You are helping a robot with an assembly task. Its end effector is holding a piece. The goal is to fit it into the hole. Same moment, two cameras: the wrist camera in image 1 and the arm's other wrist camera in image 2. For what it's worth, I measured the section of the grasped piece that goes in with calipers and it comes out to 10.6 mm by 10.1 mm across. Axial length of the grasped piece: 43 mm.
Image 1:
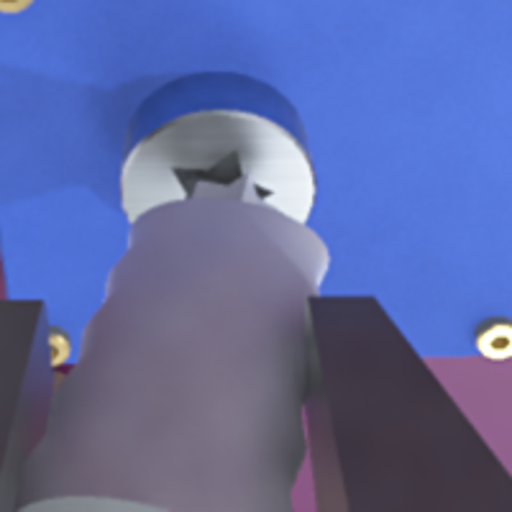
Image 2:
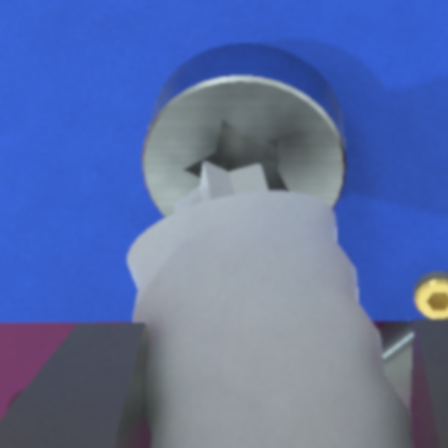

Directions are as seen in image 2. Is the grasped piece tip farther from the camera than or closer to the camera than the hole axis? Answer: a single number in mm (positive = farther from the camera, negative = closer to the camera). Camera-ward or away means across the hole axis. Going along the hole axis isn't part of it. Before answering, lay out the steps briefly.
Image 2: tip at (222, 192), hole at (243, 169)
Image 1: tip at (237, 207), hole at (218, 194)
Let g be the gap along the axis, d the offset away from image 2's camera, and s the offset to the right in image 2
s ≈ -2.0 mm
In image 2 it looks 2.8 mm out along the axis: 0.57 g + 0.82 d + 0.01 s = 2.8
In image 1 it looks 1.6 mm out along the axis: 0.66 g - 0.74 d - 0.14 s = 1.6
Solving: g = 3.3 mm, d = 1.2 mm
Answer: 1.2
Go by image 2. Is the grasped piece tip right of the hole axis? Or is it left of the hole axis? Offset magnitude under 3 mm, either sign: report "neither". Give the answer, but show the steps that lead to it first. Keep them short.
Tip at (222, 192), hole at (243, 169)
Gap along the axis ≈ 3.3 mm
Pushed straight in, it lands at (225, 175)
Its miss has a component of 17.5 px left
Scale that way ≈ 8.65 px/mm
Offset = 17.5 / 8.65 = 2.0 mm
Answer: neither
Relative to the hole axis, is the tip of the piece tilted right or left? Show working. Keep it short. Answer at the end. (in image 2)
Tip at (222, 192)
30 mm back along its center line: (278, 439)
If it were straight, that would be at (191, 419)
The difference has a component of 89.7 px right
At about 12.15 px/mm, that's 89.7 / 12.15 = 7.4 mm
Its back end leans asin(7.4 / 30) = 14° that way, so its tip points left
Answer: Left
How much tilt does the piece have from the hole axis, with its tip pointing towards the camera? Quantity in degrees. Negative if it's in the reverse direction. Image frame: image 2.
4
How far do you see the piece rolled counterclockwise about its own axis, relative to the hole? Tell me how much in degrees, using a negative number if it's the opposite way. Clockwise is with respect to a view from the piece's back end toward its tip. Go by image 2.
3
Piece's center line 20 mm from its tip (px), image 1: (201, 332)
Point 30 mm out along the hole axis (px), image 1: (231, 425)
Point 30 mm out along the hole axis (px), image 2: (221, 379)
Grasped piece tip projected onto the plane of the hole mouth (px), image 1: (235, 188)
